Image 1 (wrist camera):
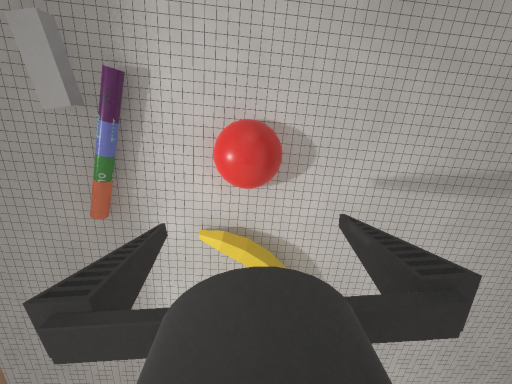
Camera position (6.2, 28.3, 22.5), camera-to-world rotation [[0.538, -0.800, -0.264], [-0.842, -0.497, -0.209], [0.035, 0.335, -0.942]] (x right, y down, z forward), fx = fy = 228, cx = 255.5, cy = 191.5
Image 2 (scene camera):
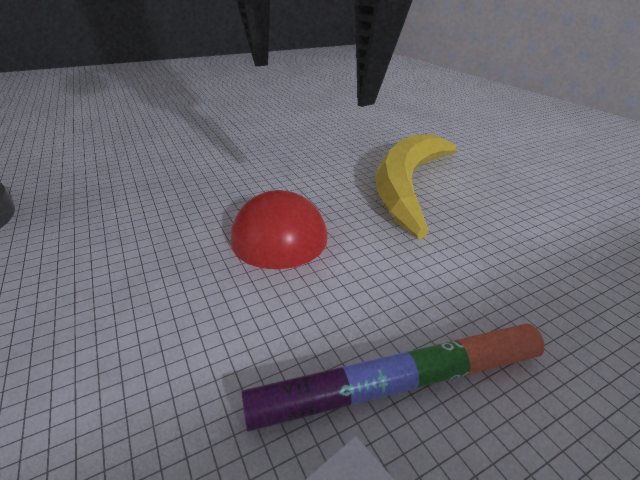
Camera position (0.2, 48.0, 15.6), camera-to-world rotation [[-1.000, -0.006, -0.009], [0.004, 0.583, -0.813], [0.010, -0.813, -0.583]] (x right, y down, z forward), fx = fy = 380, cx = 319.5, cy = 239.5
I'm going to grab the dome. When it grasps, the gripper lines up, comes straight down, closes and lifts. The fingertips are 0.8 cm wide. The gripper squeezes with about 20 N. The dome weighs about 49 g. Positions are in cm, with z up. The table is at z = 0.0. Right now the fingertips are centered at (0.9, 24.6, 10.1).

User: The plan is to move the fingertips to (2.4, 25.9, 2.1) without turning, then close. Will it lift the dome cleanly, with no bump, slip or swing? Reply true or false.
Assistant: false

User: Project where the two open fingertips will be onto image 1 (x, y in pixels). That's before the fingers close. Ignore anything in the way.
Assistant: (189, 167) and (304, 161)

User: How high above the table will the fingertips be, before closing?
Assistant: 2.1 cm
